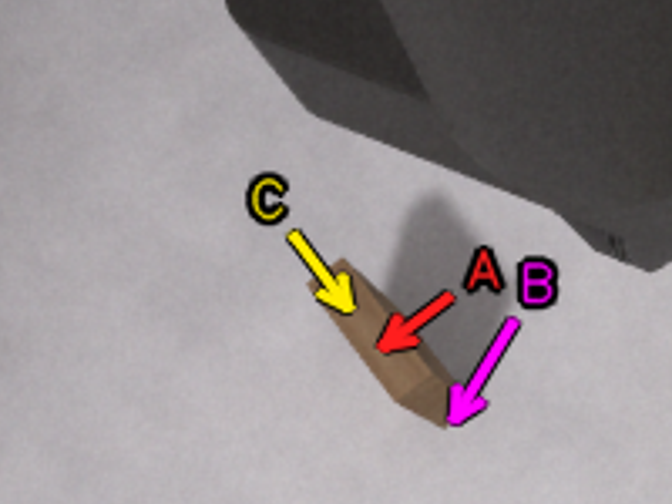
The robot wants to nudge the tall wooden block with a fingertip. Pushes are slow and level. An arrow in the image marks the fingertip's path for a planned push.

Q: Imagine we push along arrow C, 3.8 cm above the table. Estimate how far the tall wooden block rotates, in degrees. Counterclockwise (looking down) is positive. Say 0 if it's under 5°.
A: 0
